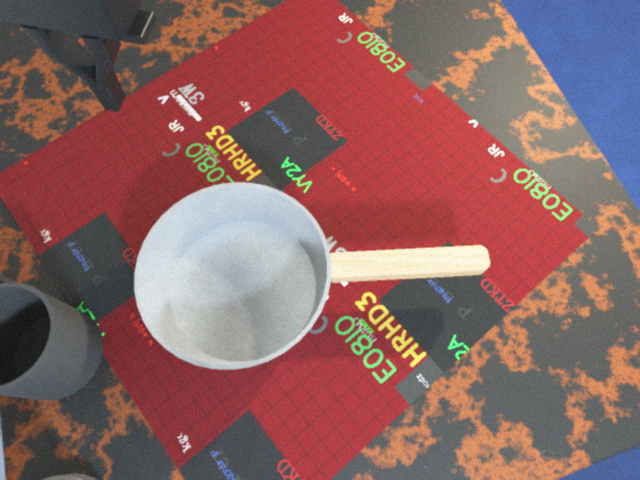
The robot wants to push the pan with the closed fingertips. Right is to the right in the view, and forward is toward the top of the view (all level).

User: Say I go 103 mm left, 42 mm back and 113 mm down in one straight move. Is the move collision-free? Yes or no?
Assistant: Yes
